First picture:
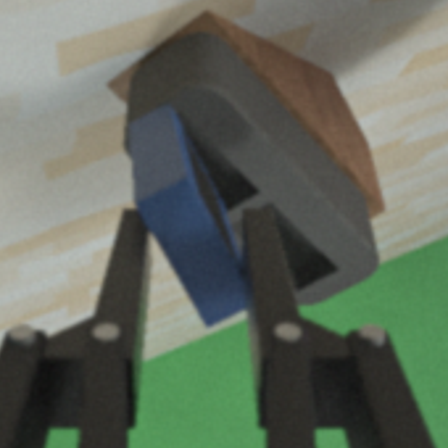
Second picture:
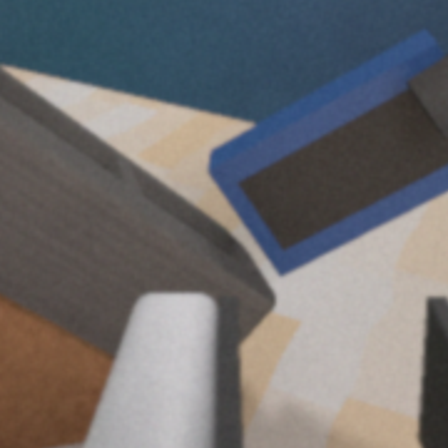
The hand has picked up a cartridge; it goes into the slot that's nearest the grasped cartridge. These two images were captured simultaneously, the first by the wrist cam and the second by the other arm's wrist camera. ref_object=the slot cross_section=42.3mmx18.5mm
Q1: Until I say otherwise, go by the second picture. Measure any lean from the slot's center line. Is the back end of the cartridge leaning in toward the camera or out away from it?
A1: toward
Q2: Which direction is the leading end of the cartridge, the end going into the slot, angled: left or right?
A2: left
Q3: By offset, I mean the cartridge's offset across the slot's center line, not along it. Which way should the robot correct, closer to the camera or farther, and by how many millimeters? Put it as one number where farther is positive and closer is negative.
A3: -6 mm
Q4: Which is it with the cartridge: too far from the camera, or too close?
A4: Too far from the camera, 6 mm.
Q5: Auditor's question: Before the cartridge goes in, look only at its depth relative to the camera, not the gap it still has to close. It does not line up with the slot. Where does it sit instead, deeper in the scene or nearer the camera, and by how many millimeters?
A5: Deeper in the scene, 6 mm
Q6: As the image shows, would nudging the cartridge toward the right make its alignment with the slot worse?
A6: Yes
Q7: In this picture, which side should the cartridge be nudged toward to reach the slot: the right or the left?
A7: It should be nudged toward the left.
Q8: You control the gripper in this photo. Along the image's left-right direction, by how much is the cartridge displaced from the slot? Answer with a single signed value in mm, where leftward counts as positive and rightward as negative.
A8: -9 mm
